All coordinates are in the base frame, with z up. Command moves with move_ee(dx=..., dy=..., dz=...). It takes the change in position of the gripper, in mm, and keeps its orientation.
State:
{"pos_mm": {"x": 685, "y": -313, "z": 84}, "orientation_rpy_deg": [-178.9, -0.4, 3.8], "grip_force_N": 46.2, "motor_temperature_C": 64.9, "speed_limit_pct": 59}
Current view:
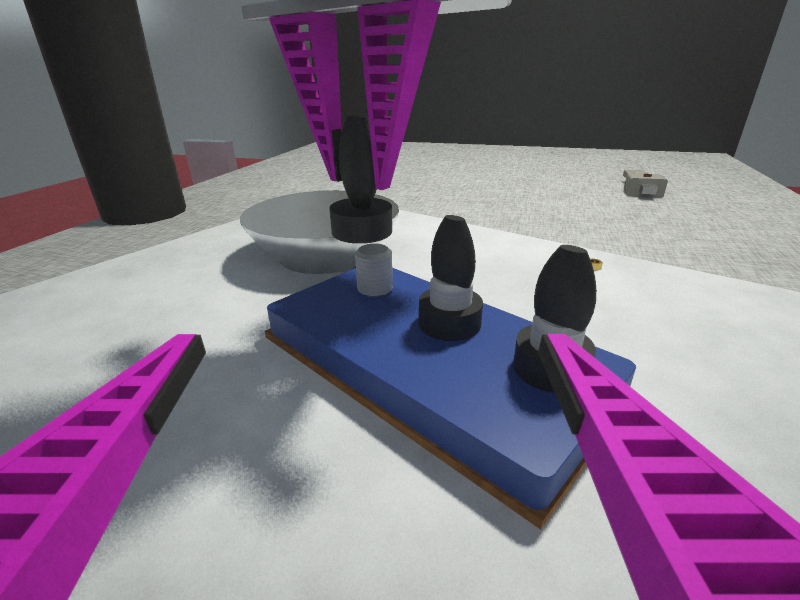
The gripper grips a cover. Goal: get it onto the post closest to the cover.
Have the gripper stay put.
move_ee(dx=0, dy=0, dz=0)
